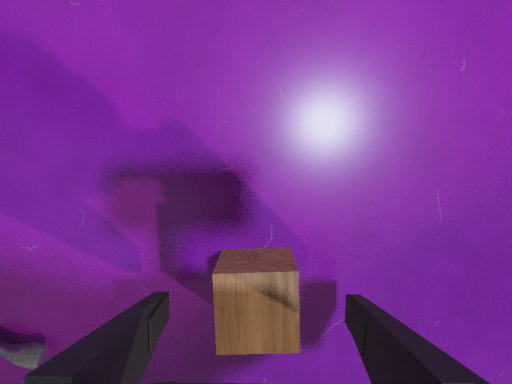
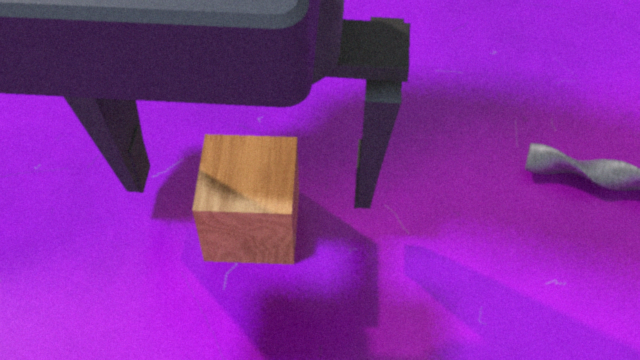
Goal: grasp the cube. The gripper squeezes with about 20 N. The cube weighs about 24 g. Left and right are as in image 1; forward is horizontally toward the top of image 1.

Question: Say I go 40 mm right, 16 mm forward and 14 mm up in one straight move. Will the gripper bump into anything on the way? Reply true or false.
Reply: true
